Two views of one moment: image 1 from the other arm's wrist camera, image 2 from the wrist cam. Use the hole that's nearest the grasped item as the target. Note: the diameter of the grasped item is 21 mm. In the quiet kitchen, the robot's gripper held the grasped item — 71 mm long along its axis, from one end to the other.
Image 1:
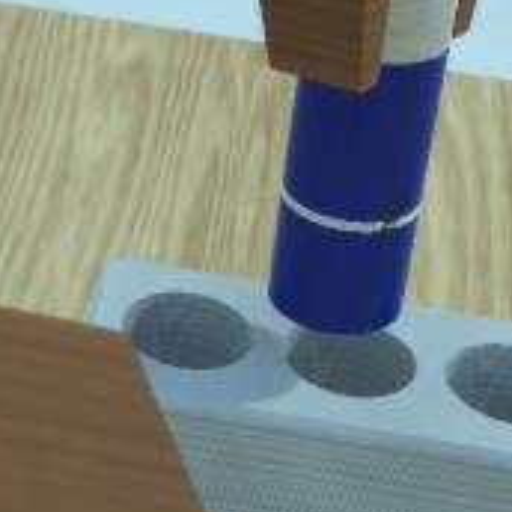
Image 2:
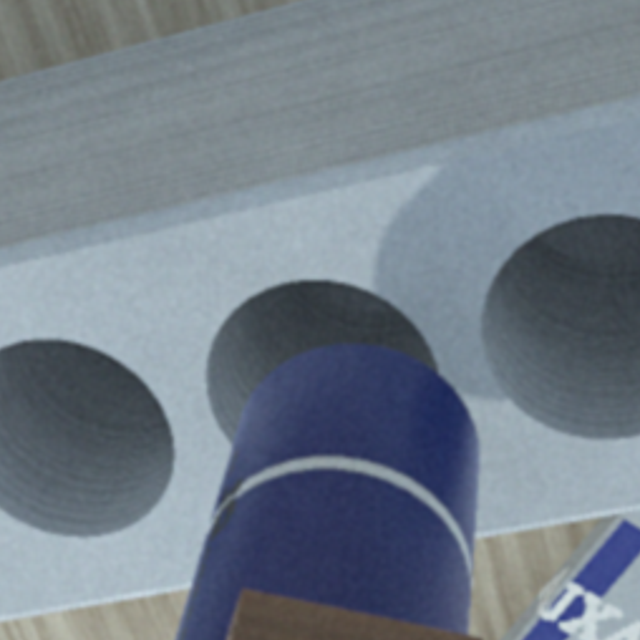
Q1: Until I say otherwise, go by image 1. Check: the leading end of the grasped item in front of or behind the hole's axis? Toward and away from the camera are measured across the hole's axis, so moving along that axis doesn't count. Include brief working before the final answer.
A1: Image 1: leading end at (334, 299), hole at (348, 356)
Image 2: leading end at (358, 451), hole at (322, 388)
Let g be the gap along the axis, d the offset away from image 1's camera, and s the offset to the right in image 1
s ≈ -4.1 mm
In image 1 it looks 8.4 mm out along the axis: 0.82 g + 0.57 d = 8.4
In image 2 it looks 4.5 mm across the axis (right is positive): 0.46 d - 0.89 s = 4.5
Solving: g = 9.0 mm, d = 1.9 mm
Answer: Behind
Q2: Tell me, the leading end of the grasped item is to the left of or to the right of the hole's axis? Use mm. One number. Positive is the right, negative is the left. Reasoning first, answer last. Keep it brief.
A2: Leading end at (334, 299), hole at (348, 356)
Gap along the axis ≈ 8.8 mm
Pushed straight in, it lands at (324, 344)
Its miss has a component of 26.3 px to the left
Scale that way ≈ 6.4 px/mm
Offset = 26.3 / 6.4 = 4.1 mm
Answer: -4.1
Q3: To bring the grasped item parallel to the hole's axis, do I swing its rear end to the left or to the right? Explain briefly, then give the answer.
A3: Leading end at (334, 299)
30 mm back along its center line: (360, 133)
If it were straight, that would be at (368, 135)
The difference has a component of 8.5 px to the left
At about 6.83 px/mm, that's 8.5 / 6.83 = 1.2 mm
Its rear end leans asin(1.2 / 30) = 2° that way, so its leading end points to the right
Answer: Right
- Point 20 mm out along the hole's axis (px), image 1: (371, 252)
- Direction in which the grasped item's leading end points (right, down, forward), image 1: [-0.02, 0.84, 0.54]
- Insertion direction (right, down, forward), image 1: [-0.06, 0.83, 0.55]
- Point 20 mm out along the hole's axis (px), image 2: (285, 504)
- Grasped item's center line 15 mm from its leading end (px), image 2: (340, 546)
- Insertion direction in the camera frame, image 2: [0.15, -0.53, 0.83]
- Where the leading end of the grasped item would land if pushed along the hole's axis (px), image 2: (370, 402)
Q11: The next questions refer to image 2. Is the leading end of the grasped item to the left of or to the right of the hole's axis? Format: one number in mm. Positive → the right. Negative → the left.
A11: 4.6
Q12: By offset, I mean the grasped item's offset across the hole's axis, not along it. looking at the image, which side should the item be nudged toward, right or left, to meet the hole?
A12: left
